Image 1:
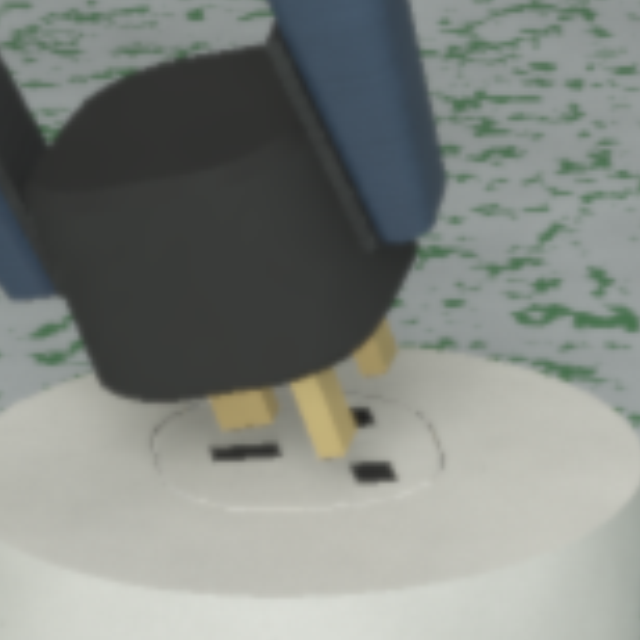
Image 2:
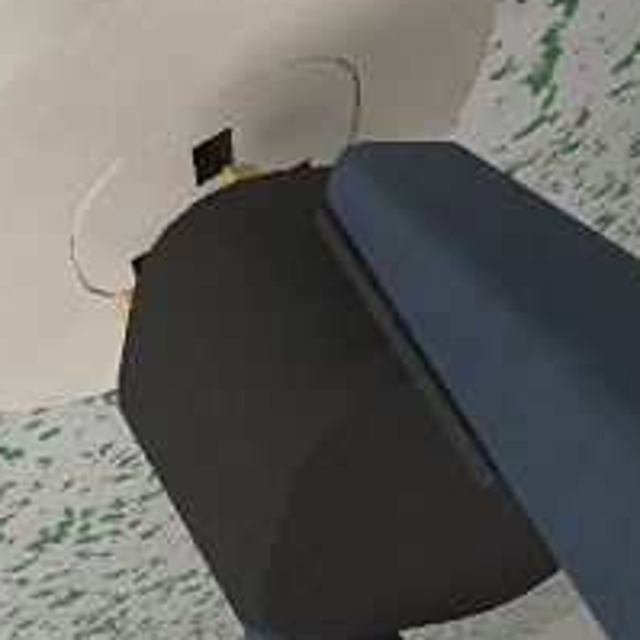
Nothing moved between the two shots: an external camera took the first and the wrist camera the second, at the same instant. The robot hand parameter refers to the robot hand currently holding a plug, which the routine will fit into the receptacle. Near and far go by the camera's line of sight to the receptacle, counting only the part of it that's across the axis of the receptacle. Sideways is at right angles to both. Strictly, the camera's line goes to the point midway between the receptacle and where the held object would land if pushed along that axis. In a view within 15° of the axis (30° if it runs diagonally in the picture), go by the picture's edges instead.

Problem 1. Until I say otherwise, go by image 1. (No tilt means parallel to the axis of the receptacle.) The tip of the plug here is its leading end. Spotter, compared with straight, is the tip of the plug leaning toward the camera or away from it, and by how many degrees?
Away from the camera, 7°
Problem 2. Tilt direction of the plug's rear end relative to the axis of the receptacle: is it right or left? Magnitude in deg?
Left, 18°
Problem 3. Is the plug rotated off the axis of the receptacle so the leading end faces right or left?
Right
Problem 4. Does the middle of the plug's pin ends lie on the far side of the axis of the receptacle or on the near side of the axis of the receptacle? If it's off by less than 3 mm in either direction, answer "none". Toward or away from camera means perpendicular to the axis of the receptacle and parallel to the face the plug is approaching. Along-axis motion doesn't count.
Near side
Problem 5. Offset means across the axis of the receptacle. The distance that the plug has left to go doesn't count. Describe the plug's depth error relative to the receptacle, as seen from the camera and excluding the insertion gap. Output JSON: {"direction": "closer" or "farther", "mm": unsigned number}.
{"direction": "closer", "mm": 4}
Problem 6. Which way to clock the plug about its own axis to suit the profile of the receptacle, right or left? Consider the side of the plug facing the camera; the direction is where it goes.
Right
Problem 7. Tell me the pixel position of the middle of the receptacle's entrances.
(297, 448)
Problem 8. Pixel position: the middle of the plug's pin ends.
(299, 415)
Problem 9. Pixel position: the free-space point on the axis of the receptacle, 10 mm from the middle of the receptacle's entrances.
(296, 384)
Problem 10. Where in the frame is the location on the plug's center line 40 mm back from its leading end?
(207, 175)
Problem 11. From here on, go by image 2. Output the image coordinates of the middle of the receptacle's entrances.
(217, 186)
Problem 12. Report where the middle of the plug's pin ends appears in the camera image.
(221, 232)
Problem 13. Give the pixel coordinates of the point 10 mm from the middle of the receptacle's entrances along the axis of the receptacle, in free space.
(259, 236)
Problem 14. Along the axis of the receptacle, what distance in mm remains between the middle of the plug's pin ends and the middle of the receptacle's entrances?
7 mm
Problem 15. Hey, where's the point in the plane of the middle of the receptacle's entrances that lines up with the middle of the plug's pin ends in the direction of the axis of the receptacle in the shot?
(194, 199)
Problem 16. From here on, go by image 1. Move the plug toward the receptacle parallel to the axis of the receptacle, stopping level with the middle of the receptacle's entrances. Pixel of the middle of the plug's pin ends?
(300, 458)
